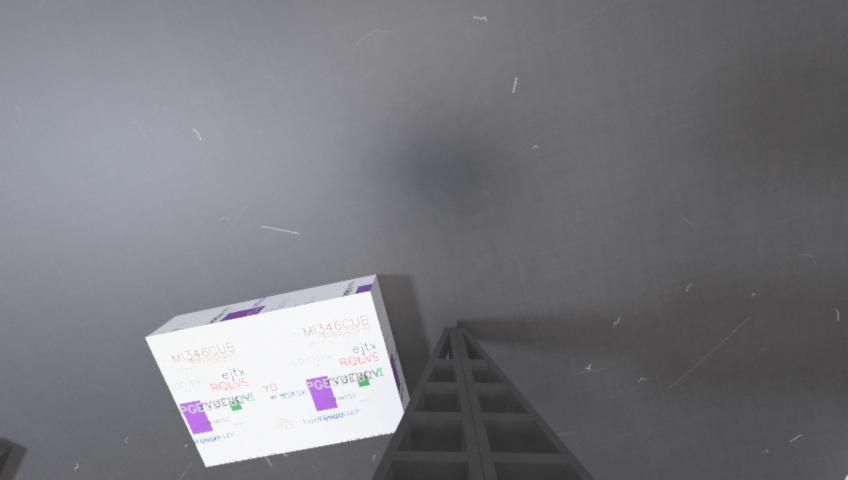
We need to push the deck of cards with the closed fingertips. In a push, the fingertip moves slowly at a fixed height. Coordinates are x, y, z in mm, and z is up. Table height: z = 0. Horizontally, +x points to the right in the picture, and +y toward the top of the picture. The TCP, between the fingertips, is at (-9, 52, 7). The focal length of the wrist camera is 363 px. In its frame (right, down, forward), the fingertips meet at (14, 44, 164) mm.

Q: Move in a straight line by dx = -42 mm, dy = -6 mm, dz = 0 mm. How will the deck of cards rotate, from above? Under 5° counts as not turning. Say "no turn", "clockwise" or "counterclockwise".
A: no turn
